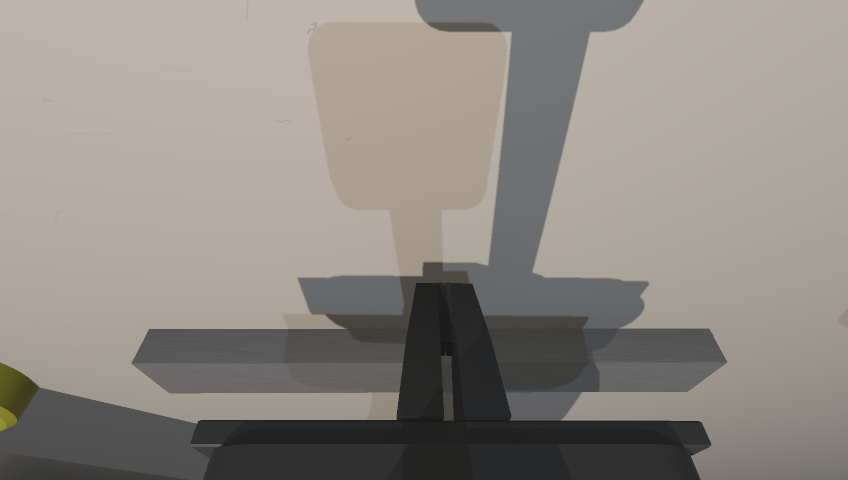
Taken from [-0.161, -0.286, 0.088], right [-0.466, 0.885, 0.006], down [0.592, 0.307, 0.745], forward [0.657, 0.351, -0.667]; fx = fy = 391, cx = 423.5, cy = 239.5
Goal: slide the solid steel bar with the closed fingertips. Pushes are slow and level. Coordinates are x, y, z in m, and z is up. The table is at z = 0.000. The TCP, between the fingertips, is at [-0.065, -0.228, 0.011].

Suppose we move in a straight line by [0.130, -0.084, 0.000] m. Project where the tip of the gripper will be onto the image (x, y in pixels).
[160, 380]

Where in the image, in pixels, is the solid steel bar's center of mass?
[430, 361]

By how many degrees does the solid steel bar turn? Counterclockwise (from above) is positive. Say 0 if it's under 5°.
11

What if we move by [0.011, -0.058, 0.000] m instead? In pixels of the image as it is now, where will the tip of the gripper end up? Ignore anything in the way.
[263, 259]

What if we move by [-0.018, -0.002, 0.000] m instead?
[467, 258]

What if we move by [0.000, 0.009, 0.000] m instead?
[465, 296]

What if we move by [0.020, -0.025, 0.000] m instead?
[353, 300]

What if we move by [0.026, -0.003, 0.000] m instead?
[402, 322]

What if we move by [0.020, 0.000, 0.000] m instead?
[417, 316]
